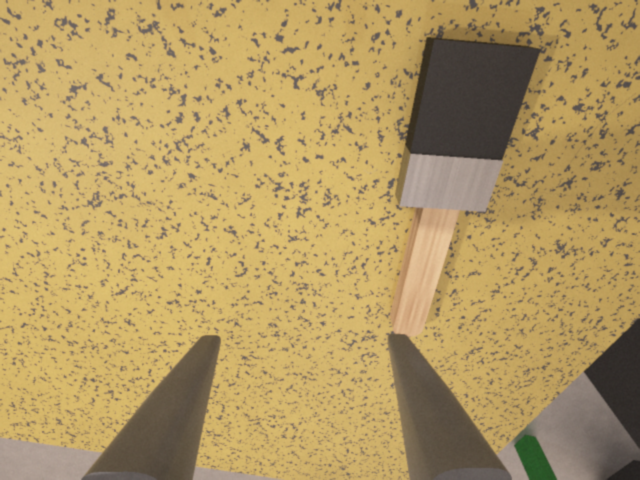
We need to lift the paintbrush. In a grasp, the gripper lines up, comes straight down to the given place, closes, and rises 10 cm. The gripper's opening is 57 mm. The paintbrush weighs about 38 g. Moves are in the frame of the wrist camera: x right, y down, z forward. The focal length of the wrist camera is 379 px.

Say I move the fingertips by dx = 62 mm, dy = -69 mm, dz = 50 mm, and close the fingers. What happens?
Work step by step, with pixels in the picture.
Open fingertips: (380, 166) and (499, 166)
Their height above the table: 4 mm
Way in: clear.
The fingers overlap it by 9 mm from their tips.
Width at the pads: 41 mm
Once gripped, the pads press on it head-on.
Weight: about 38 g
Center of mass: (441, 194), 14 mm horizontally from the middle of where it's gripped
The pads can hold that.
Answer: It's held firmly, and lifts cleanly.

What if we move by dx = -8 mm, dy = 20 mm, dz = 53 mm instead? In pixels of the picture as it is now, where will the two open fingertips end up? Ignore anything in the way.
(233, 351) and (352, 350)

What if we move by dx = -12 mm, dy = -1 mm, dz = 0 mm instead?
(184, 336) and (351, 335)

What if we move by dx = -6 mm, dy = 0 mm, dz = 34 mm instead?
(228, 318) and (360, 317)

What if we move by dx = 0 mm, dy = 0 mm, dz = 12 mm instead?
(229, 331) and (381, 330)

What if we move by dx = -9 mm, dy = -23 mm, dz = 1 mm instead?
(194, 271) and (359, 271)

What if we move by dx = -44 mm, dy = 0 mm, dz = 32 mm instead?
(138, 319) and (272, 319)

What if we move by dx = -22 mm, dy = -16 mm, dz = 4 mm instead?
(161, 290) and (323, 289)
